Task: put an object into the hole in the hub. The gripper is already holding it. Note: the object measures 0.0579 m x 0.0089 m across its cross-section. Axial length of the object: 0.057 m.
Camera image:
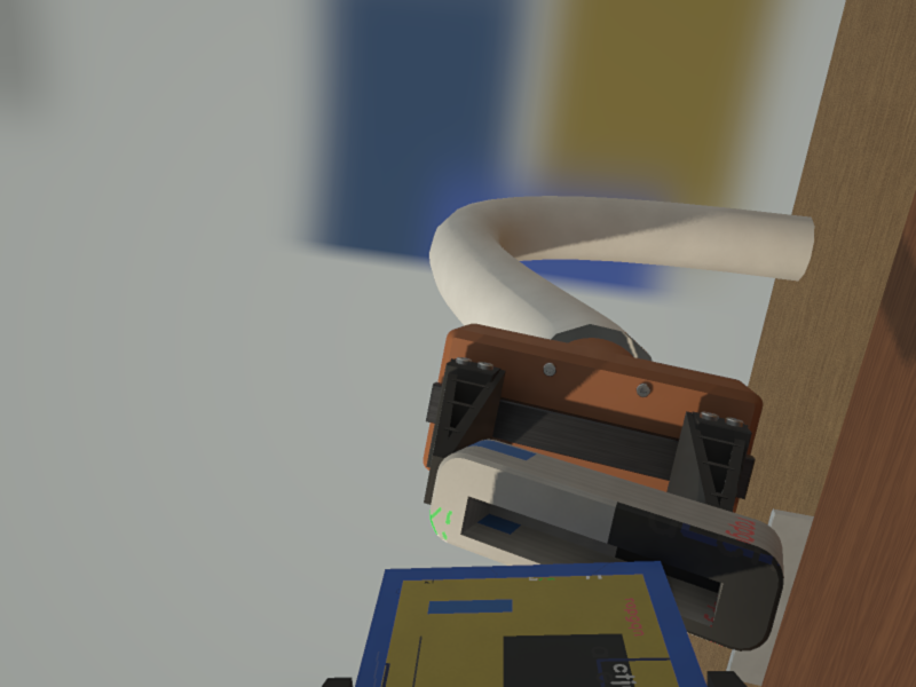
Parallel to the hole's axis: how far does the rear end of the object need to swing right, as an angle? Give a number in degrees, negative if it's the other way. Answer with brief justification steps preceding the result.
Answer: Leading end at (521, 581)
20 mm back along its center line: (524, 646)
If it were straight, that would be at (487, 619)
The difference has a component of 35.0 px right
At about 5.13 px/mm, that's 35.0 / 5.13 = 6.8 mm
Its rear end leans asin(6.8 / 20) = 20° that way, so its leading end points left
Final answer: -20
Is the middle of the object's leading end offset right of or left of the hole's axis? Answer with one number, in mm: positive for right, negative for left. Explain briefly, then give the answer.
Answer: Leading end at (521, 581), hole at (581, 557)
Gap along the axis ≈ 13.0 mm
Pushed straight in, it lands at (539, 561)
Its miss has a component of 42.5 px left
Scale that way ≈ 4.32 px/mm
Offset = 42.5 / 4.32 = 9.8 mm
Final answer: -9.8
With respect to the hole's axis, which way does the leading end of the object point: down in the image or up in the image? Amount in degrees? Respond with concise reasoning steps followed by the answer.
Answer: Leading end at (521, 581)
20 mm back along its center line: (524, 646)
If it were straight, that would be at (487, 619)
The difference has a component of 25.2 px down in the image
At about 5.23 px/mm, that's 25.2 / 5.23 = 4.8 mm
Its rear end leans asin(4.8 / 20) = 14° that way, so its leading end points up in the image
Final answer: up, 14°
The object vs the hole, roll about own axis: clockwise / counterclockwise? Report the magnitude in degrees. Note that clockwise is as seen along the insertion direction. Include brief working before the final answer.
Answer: Across its leading end, its midline runs from (390, 584) to (656, 577)
Matched to the hole, that would run from (390, 560) to (652, 603)
So it's rolled about 13° counterclockwise
Final answer: counterclockwise, 13°
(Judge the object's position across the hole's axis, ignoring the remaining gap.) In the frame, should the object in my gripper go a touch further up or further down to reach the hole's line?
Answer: up
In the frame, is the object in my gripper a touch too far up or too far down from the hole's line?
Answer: down
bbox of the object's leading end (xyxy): [388, 562, 656, 600]
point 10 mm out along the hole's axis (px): (570, 572)
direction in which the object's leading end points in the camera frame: [0.05, -0.29, 0.96]
